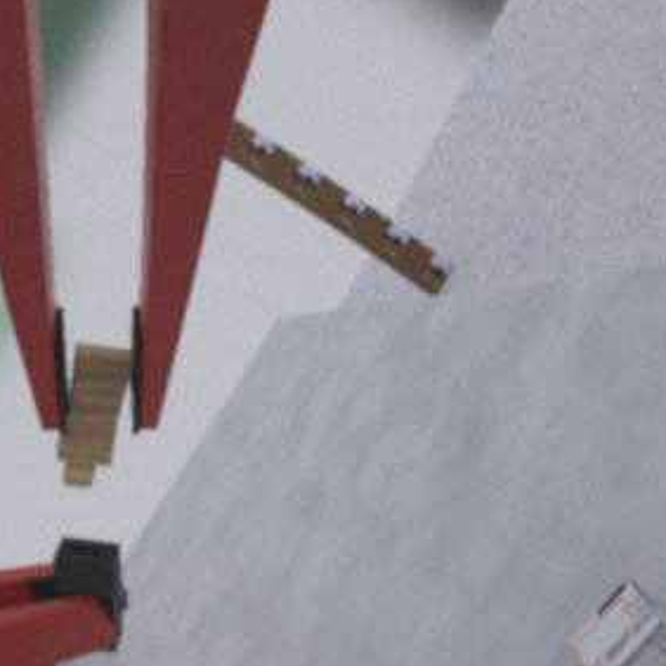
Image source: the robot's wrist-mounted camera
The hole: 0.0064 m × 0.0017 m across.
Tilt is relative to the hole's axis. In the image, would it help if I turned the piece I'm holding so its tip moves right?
Yes

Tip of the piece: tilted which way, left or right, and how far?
13° to the left

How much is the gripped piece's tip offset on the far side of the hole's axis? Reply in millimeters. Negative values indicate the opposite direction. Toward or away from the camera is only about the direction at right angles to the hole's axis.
4.9

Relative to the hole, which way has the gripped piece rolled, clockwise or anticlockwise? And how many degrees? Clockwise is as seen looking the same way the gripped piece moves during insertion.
Hard to tell from this view: somewhere between 6° anticlockwise and 35° anticlockwise. A closer look or another angle would help.

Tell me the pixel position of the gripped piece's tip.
(77, 485)

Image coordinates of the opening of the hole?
(86, 550)

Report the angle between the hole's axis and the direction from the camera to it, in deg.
50°

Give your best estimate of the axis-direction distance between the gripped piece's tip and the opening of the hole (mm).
11.4 mm

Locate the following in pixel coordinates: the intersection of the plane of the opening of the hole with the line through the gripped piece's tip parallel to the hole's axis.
(80, 534)

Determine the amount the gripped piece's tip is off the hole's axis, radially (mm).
5.0 mm
